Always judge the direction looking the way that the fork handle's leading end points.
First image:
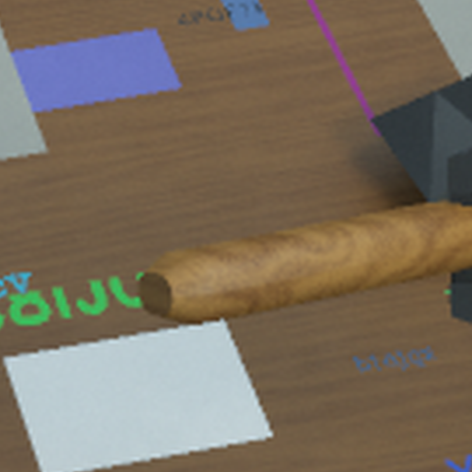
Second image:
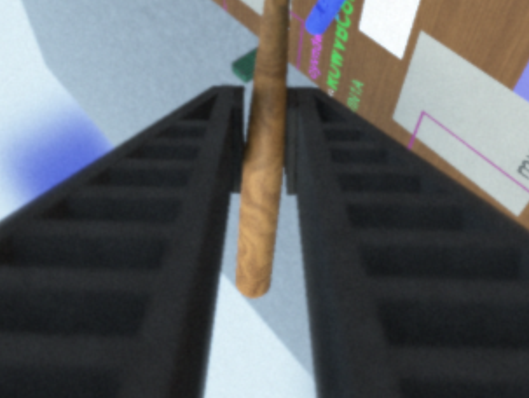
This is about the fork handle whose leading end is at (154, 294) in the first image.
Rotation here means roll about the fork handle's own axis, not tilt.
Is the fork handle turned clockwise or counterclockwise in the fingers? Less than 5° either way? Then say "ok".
ok
